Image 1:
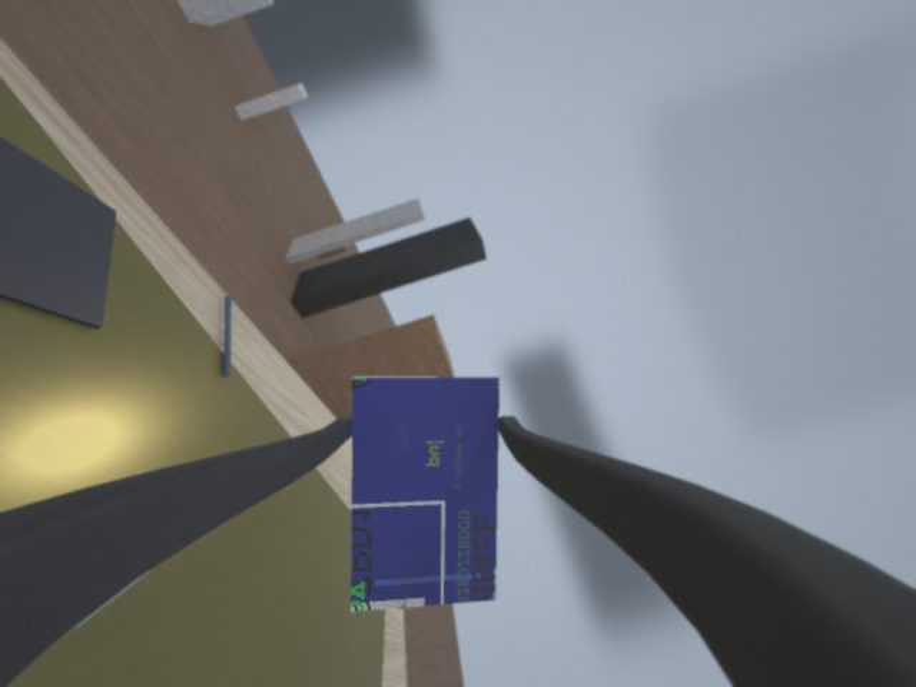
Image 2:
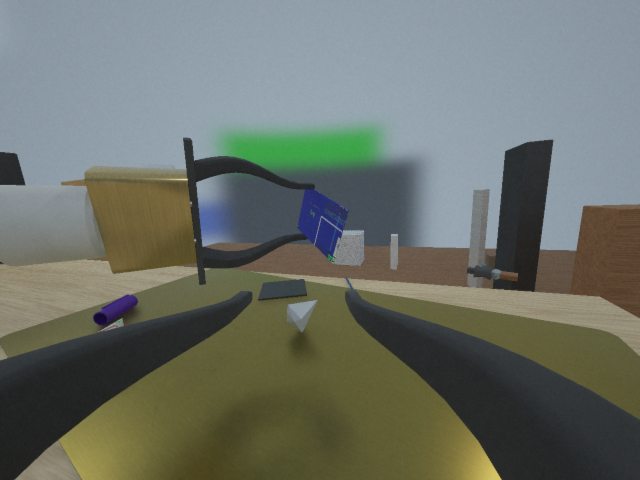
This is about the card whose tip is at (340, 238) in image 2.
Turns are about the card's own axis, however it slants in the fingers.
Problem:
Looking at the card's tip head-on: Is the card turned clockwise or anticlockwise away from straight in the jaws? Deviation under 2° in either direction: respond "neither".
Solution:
Clockwise

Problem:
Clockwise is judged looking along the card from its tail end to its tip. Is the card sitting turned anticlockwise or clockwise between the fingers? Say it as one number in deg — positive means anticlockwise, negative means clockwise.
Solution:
6

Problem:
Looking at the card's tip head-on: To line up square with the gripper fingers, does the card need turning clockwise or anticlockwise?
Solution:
Anticlockwise
